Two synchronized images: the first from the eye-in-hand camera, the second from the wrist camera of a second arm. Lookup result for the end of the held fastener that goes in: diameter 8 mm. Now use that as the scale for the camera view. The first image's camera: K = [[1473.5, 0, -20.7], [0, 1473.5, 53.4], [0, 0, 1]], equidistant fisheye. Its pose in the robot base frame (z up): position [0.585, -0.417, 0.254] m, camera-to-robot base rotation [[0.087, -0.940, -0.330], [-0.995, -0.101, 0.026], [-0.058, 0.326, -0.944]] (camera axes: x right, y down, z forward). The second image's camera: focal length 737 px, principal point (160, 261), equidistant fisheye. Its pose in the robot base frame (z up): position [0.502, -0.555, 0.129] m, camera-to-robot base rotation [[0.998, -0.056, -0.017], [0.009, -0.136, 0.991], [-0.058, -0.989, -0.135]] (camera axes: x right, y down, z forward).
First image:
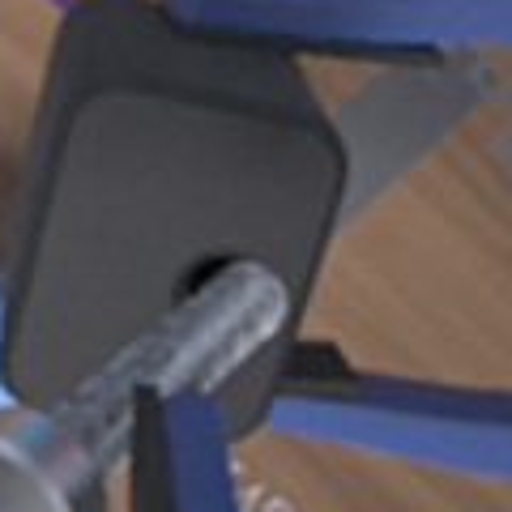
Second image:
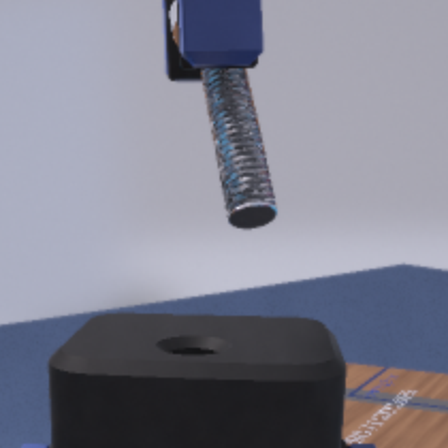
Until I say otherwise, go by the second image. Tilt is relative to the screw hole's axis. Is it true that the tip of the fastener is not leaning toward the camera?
No

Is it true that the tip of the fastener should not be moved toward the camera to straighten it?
Yes

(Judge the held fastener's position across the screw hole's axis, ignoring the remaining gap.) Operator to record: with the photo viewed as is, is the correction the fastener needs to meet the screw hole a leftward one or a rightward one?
Leftward

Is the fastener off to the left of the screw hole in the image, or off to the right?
It's off to the right.

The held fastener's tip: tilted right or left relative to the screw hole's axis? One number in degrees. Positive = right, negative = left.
9

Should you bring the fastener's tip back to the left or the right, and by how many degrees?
The left, 9°

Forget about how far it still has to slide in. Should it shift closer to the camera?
Yes

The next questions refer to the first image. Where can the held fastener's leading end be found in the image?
(253, 296)

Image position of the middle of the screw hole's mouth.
(220, 293)

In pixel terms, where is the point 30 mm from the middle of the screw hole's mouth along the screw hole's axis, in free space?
(251, 420)

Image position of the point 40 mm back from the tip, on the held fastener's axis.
(29, 487)

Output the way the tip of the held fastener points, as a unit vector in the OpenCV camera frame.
[0.60, -0.28, 0.75]

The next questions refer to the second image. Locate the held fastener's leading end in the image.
(253, 217)

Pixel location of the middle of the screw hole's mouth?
(193, 345)

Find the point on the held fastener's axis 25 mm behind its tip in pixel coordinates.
(227, 90)

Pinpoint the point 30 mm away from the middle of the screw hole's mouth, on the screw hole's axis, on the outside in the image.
(193, 150)

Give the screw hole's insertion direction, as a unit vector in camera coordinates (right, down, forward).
[0.00, 0.99, 0.14]

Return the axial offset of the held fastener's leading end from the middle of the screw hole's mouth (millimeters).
19.9 mm

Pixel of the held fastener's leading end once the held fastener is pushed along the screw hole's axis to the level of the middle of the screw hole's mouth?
(250, 344)

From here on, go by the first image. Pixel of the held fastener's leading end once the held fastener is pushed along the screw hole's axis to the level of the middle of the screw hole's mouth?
(231, 223)

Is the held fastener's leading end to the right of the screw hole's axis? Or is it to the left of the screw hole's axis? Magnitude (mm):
right, 3.3 mm
